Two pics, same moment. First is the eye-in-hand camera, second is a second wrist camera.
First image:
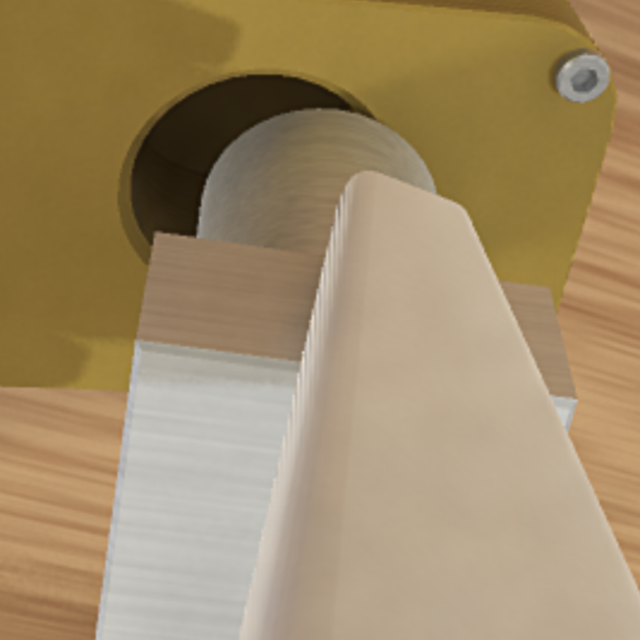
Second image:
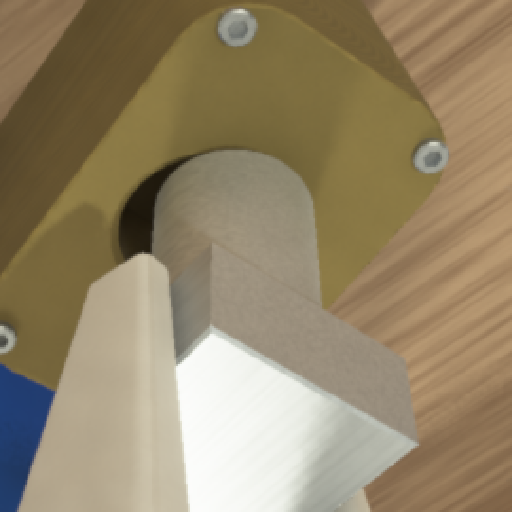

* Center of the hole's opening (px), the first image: [258, 191]
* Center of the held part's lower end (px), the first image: [320, 216]
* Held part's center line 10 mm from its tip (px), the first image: [320, 268]
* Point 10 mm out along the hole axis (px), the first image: [271, 249]
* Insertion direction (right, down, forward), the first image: [-0.16, -0.53, 0.84]
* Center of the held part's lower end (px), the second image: [234, 216]
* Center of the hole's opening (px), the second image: [202, 234]
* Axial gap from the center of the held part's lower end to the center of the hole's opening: 2.2 mm
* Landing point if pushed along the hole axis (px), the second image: [231, 208]
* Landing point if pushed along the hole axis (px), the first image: [316, 204]
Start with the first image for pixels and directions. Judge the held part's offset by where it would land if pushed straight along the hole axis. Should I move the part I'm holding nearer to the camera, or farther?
I should move it nearer.
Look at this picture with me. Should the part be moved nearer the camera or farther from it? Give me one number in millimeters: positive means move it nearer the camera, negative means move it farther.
+3.2 mm
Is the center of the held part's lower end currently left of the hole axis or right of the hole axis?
Right
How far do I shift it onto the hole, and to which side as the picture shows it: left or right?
5.4 mm to the left
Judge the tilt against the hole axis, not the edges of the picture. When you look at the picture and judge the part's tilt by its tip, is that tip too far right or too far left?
The tip is too far right.
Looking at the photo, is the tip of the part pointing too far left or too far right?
It's pointing too far right.
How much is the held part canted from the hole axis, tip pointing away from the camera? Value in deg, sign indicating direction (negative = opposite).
7
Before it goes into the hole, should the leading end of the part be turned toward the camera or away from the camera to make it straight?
toward
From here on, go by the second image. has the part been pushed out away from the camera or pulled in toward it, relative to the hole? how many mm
pulled in toward the camera, 3.1 mm
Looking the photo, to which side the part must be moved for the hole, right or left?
Left
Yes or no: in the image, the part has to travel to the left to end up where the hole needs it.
Yes
